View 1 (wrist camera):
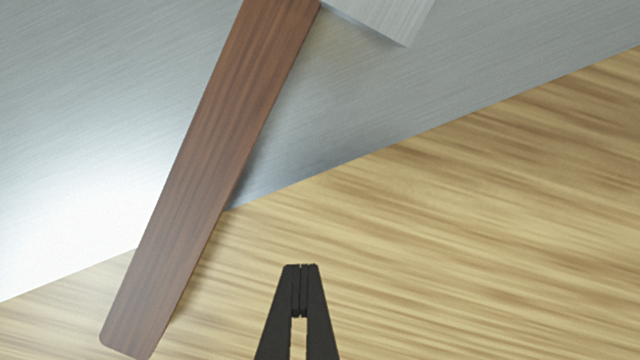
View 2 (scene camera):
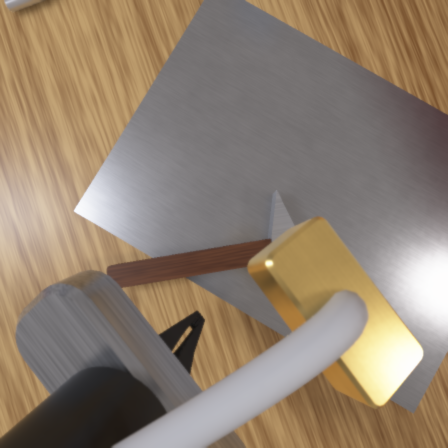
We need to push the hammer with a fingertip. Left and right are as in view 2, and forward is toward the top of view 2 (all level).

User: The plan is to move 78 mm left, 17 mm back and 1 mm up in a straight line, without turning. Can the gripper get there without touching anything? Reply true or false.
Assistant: true
